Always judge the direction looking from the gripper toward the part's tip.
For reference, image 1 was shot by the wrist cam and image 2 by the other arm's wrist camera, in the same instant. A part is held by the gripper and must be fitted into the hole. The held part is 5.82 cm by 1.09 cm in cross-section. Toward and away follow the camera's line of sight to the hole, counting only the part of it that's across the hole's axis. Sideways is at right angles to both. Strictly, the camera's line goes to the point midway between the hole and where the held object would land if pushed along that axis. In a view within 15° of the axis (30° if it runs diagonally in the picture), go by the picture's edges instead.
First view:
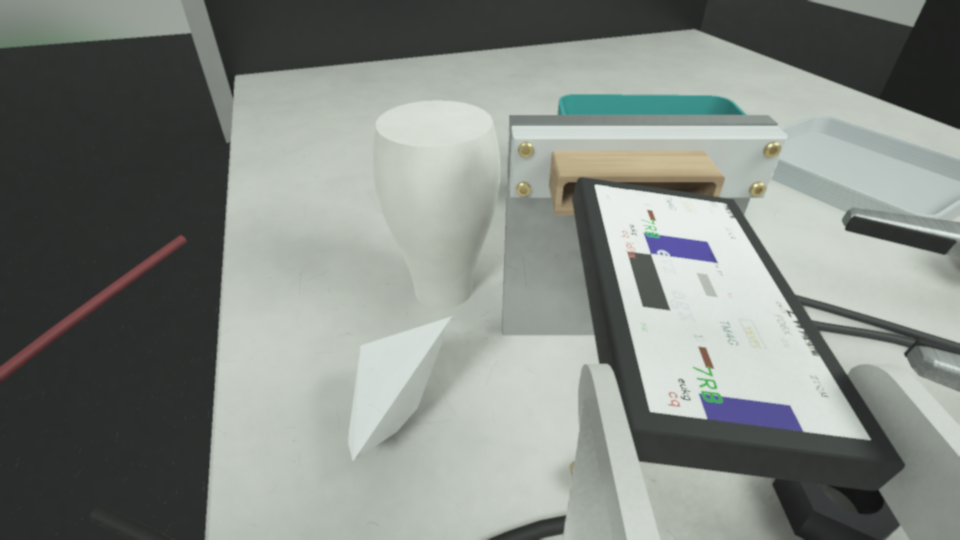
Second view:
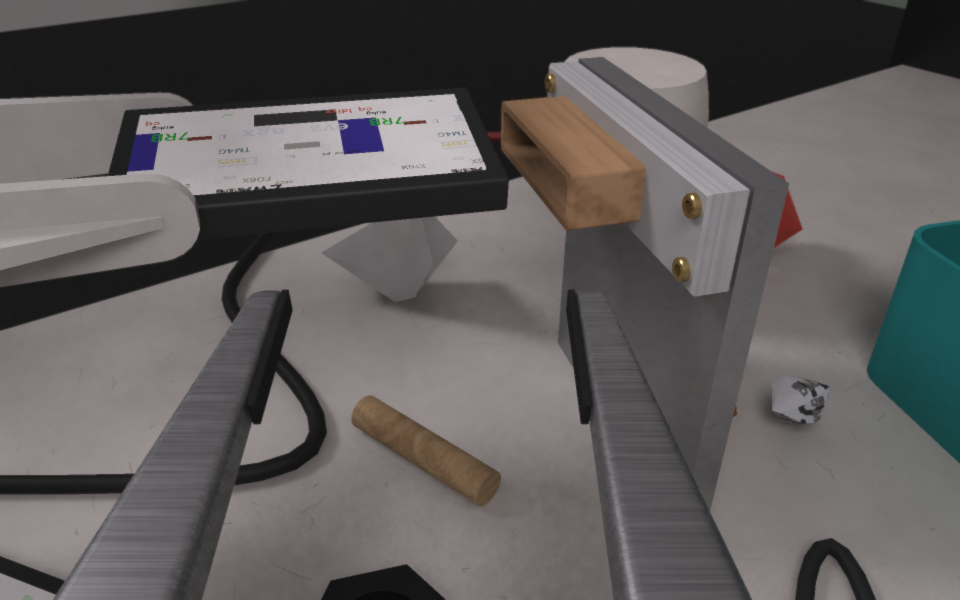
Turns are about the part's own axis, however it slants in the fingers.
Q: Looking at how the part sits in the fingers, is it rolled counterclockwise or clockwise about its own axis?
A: Clockwise

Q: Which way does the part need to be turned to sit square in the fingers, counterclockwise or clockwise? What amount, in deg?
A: Counterclockwise, 7.6 degrees
